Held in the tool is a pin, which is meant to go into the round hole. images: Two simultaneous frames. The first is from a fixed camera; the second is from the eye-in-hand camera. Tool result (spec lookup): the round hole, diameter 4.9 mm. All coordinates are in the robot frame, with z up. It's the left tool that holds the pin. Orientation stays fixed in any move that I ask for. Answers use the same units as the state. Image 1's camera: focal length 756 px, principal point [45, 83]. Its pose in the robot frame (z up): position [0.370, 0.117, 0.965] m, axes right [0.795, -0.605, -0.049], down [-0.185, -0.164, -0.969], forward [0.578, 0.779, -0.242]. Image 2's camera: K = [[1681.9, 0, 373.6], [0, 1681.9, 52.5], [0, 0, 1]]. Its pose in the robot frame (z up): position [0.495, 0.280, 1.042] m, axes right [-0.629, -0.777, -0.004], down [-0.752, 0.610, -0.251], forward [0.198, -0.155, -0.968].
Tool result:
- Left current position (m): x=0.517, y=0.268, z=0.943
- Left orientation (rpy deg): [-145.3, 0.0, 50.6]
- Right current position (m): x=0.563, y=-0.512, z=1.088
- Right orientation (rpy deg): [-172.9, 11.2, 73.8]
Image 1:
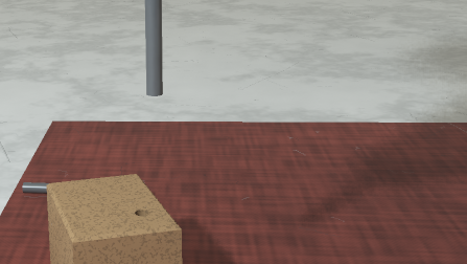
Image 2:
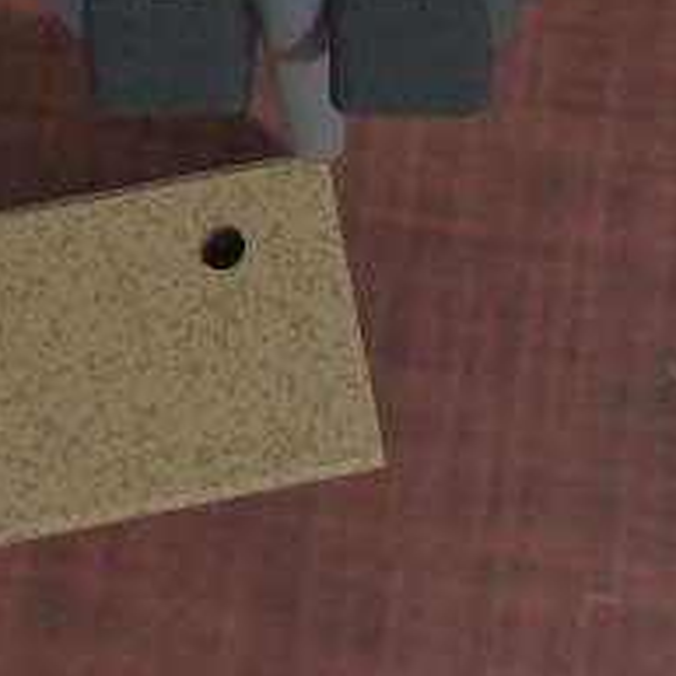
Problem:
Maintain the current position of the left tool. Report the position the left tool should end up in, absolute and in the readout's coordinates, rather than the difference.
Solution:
x=0.517, y=0.268, z=0.943
